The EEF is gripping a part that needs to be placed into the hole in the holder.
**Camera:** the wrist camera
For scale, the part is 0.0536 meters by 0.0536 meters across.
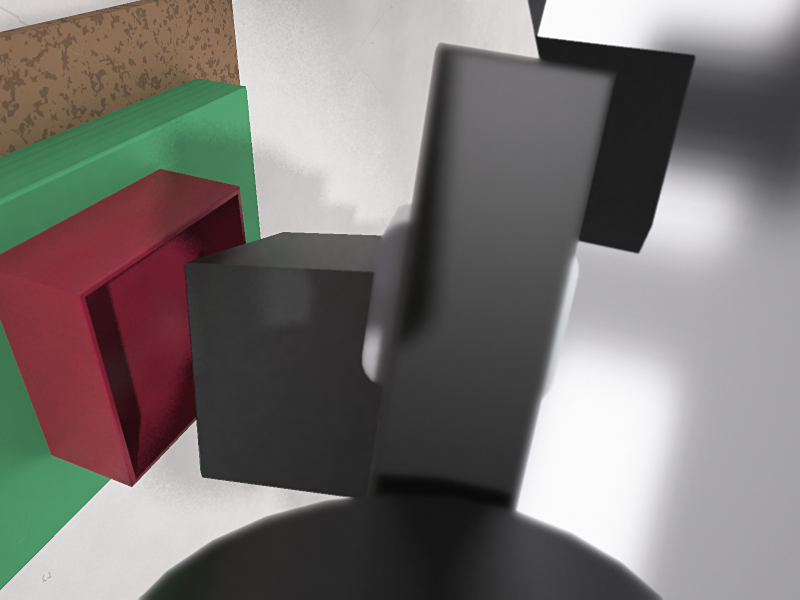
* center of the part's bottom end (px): [243, 341]
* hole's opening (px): [188, 331]
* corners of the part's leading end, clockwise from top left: [184, 265], [279, 235], [286, 395], [200, 471]
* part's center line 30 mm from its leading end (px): [347, 349]
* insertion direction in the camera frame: [-0.93, -0.24, 0.29]
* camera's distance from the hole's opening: 18.0 cm
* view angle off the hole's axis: 56.5 deg
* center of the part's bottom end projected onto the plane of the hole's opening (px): [215, 333]

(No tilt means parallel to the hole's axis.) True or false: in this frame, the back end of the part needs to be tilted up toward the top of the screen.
False

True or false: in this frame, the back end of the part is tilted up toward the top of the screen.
True

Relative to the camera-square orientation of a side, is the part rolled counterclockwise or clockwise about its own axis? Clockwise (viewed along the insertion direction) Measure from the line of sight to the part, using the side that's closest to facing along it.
counterclockwise

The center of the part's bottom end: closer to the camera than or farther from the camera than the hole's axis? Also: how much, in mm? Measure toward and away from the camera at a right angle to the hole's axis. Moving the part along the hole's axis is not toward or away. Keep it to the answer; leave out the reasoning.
farther, 12.5 mm

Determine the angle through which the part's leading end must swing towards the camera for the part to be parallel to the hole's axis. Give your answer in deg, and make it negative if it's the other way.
-1.4

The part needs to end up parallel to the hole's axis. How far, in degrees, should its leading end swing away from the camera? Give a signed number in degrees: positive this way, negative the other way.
+1.4

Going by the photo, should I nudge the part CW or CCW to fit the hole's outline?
Nudge it 18.9° CCW.

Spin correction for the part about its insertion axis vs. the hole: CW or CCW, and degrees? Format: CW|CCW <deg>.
CCW 18.9
